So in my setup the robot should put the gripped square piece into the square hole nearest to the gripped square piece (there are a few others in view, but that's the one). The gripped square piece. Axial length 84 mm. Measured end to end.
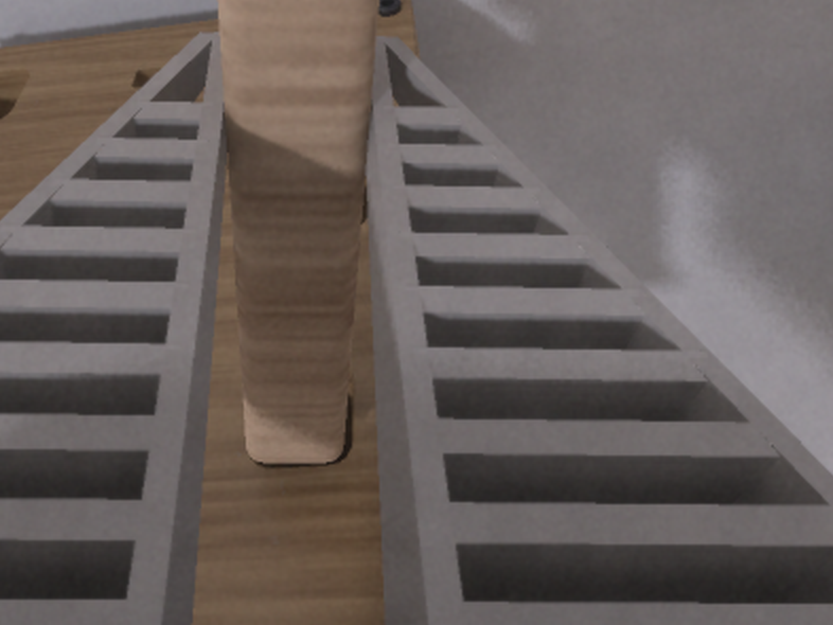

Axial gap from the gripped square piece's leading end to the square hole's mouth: 5.1 mm
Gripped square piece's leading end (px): (295, 410)
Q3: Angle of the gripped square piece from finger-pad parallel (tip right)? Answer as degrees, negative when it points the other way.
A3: 1
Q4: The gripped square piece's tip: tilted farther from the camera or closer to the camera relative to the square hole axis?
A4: Farther
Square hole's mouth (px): (303, 413)
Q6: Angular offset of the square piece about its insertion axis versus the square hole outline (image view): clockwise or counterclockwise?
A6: counterclockwise
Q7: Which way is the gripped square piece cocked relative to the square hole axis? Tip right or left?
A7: Left
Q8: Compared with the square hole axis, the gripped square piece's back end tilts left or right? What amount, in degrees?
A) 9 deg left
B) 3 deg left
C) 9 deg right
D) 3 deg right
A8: C
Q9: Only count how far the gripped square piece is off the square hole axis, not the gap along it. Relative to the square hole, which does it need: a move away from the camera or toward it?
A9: away
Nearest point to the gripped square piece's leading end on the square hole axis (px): (295, 390)
